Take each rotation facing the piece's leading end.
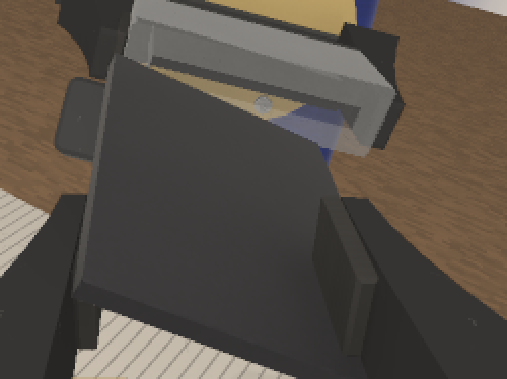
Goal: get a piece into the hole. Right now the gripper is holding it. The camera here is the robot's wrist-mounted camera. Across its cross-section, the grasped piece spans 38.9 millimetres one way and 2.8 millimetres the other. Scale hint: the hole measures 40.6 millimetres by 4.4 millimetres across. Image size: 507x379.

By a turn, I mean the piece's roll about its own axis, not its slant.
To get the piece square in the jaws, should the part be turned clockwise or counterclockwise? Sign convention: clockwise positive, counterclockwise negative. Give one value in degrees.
25
